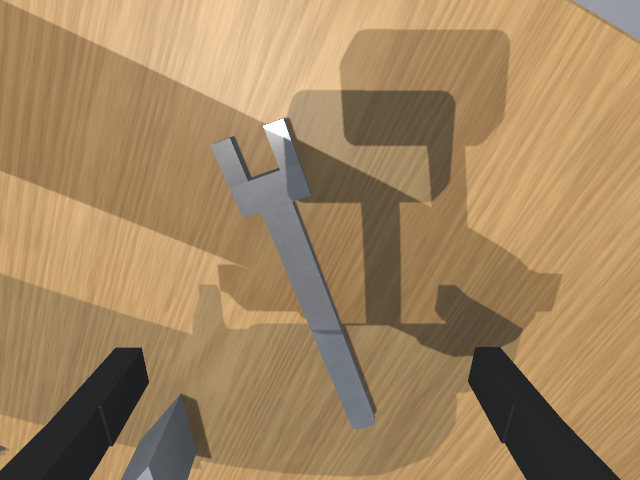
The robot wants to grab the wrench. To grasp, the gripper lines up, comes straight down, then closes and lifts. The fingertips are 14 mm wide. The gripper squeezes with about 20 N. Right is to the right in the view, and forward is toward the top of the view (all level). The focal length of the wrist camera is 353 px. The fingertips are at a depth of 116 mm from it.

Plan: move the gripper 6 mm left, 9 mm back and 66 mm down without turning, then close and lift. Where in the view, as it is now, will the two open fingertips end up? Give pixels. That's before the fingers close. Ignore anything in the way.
(194, 288) and (403, 289)

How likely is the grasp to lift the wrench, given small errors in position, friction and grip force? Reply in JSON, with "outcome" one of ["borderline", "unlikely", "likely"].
{"outcome": "likely"}

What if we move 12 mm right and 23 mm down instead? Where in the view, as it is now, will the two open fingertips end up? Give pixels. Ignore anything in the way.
(204, 322) and (478, 323)
